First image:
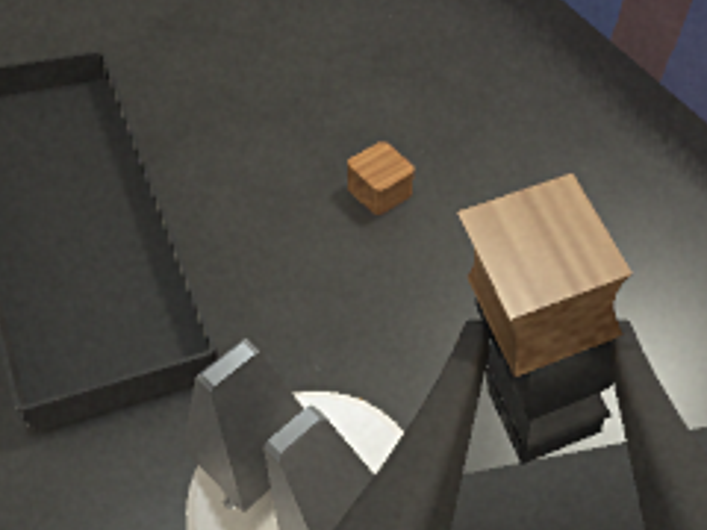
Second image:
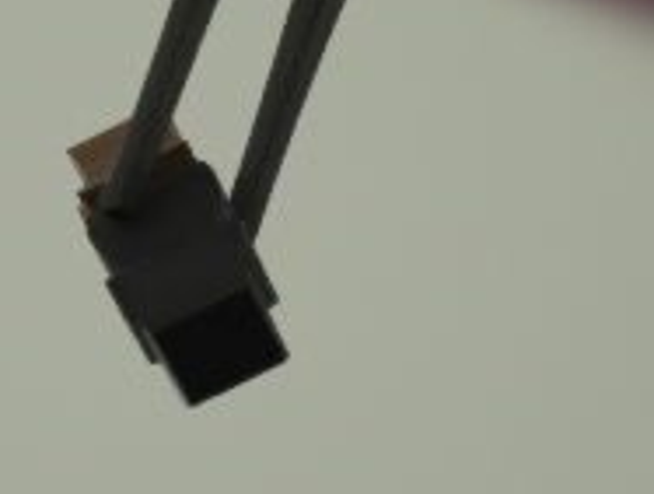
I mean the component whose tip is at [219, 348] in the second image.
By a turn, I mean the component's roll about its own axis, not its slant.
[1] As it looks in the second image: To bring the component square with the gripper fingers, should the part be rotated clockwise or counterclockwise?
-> Counterclockwise
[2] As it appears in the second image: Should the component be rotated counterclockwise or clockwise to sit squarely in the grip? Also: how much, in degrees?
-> Counterclockwise, 23.8 deg
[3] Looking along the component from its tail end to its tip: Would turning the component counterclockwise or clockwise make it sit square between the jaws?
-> Clockwise
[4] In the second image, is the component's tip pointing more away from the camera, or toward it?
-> Toward
